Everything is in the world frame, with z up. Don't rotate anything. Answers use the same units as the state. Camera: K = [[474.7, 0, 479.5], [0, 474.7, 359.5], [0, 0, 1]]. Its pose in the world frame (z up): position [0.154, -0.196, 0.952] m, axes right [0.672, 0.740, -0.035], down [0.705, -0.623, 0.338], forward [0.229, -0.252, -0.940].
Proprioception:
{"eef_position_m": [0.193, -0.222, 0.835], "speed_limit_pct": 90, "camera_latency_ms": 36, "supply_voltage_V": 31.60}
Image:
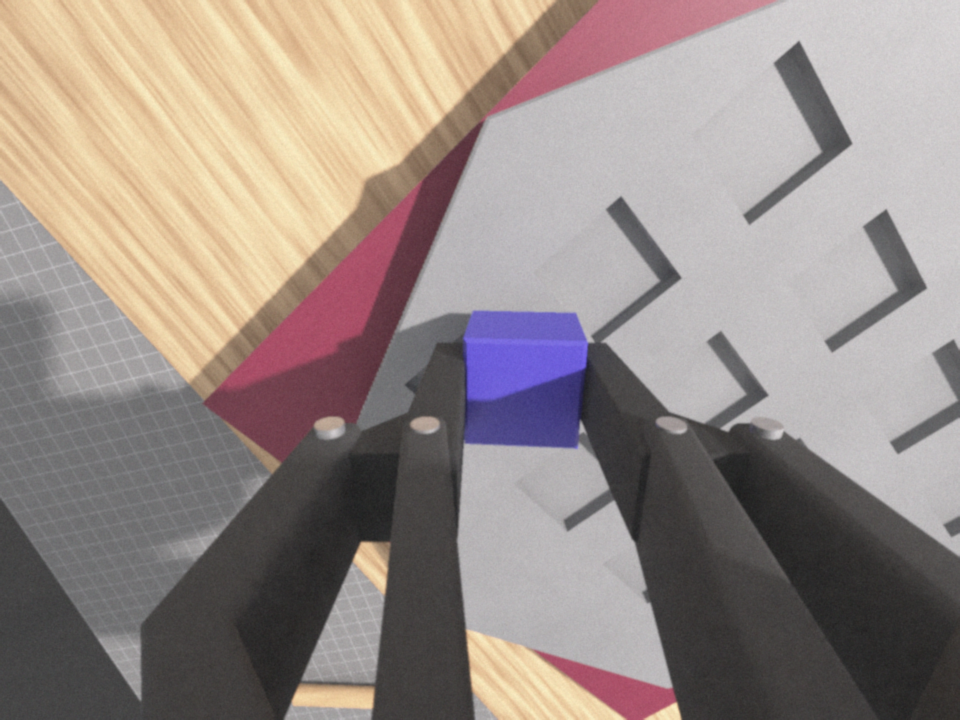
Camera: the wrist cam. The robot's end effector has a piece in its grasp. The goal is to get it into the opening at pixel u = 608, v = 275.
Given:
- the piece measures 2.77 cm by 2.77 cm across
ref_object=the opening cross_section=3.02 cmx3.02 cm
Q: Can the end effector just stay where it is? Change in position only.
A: [0.000, 0.000, 0.000]
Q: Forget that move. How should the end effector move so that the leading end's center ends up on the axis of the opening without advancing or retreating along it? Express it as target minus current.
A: [0.001, 0.033, 0.000]
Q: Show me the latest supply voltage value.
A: 31.60 V
